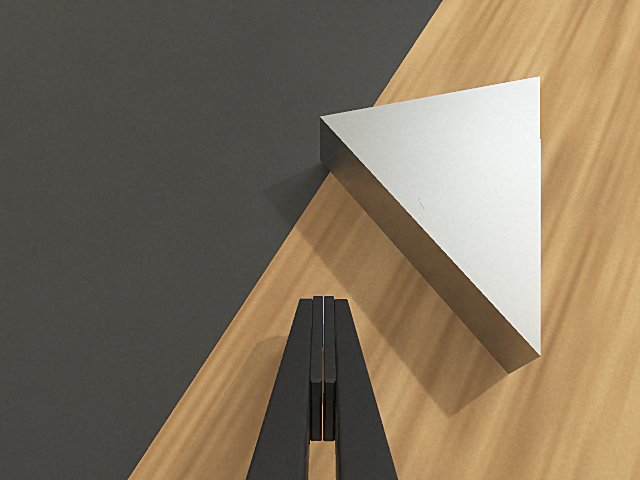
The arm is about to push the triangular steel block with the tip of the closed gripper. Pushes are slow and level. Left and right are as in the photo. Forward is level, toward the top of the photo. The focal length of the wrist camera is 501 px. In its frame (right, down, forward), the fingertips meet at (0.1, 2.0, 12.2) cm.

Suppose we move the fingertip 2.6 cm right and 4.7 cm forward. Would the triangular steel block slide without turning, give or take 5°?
No
